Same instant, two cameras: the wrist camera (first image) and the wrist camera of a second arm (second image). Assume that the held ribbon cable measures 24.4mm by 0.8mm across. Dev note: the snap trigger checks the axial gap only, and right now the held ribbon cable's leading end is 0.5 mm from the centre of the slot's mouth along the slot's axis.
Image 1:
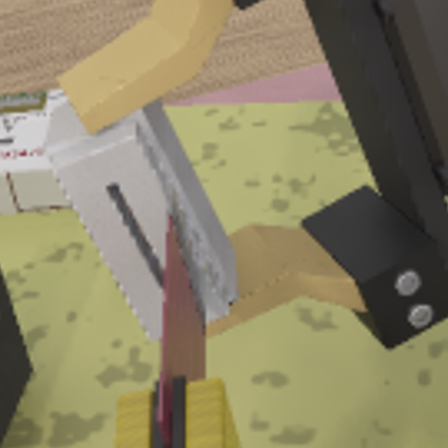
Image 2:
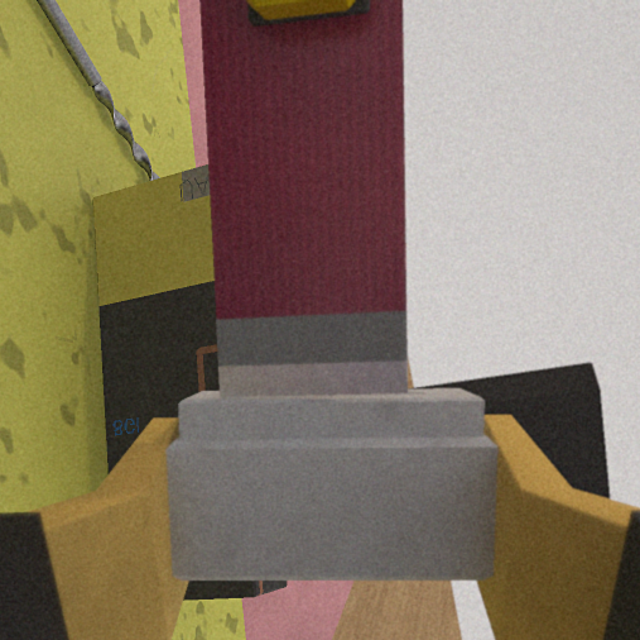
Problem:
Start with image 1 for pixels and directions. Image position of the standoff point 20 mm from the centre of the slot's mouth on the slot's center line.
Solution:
(139, 314)

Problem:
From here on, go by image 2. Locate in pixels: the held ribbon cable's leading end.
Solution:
(311, 395)

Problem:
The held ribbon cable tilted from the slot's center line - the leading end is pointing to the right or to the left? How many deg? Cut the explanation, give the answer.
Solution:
Right, 1.2°

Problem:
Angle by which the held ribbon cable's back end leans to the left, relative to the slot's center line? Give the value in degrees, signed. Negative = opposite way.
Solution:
1.2

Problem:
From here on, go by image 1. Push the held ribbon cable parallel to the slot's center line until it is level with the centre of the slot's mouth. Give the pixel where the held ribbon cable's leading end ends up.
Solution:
(187, 242)

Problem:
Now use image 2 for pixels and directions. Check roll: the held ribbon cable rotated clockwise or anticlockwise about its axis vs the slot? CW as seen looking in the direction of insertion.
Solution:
Clockwise

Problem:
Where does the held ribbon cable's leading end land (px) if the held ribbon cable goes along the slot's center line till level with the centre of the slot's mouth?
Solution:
(311, 398)

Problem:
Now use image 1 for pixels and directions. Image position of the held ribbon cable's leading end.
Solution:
(187, 243)

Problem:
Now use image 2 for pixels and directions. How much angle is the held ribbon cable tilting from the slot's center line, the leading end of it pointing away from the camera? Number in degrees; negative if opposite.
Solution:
-1.4

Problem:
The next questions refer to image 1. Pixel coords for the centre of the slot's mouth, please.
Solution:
(143, 246)

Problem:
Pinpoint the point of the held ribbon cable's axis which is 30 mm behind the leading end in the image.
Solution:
(185, 357)

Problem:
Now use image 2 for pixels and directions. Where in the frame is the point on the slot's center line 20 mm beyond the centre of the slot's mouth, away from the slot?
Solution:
(329, 243)

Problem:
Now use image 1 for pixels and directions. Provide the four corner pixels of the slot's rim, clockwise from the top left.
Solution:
(106, 188), (116, 184), (179, 300), (169, 303)

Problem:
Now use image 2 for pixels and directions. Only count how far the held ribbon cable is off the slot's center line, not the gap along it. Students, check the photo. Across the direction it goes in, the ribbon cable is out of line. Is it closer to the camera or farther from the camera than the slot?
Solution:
Closer

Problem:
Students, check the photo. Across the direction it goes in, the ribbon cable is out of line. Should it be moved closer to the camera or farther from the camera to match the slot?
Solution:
Farther

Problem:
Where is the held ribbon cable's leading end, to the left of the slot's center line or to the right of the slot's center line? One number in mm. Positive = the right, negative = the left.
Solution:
-2

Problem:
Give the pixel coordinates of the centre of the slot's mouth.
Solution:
(330, 393)
